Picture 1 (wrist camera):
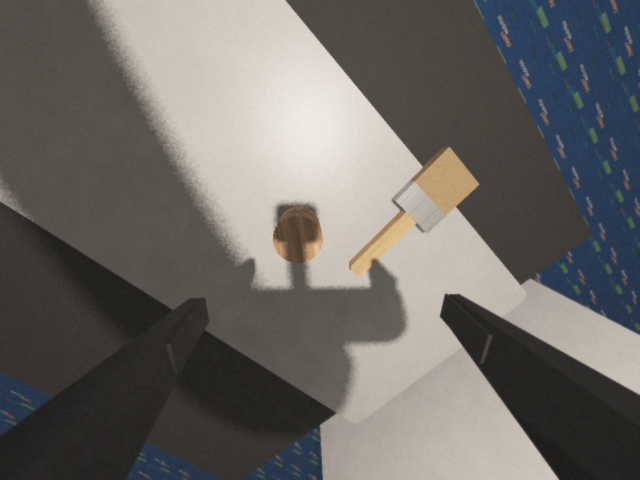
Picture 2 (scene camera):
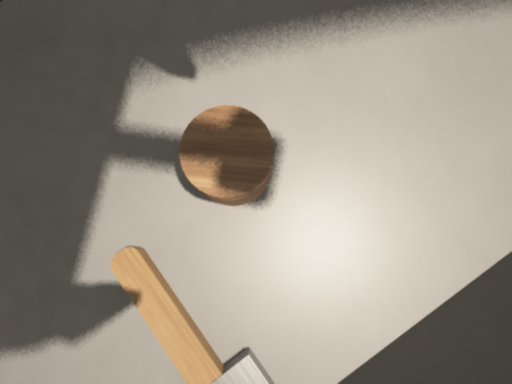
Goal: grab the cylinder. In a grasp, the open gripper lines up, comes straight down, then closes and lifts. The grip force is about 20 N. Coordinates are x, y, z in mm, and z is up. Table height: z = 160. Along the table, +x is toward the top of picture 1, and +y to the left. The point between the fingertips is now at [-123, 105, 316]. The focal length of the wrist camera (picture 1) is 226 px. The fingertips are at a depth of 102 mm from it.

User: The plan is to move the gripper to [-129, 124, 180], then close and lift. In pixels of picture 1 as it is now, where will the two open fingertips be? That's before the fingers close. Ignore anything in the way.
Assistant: [244, 232] and [348, 232]

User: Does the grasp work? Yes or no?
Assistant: Yes

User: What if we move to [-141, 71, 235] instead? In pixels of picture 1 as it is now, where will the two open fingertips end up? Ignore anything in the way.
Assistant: [294, 265] and [421, 264]

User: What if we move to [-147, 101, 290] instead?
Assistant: [238, 315] and [415, 312]

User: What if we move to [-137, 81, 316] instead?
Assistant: [263, 333] and [482, 328]

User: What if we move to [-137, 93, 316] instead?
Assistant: [238, 334] and [459, 329]

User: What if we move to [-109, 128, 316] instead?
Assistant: [145, 283] and [396, 280]

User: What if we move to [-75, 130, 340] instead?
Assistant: [39, 214] and [431, 216]

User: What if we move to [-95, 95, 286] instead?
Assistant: [241, 229] and [436, 229]

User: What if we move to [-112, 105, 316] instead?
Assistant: [203, 287] and [446, 283]
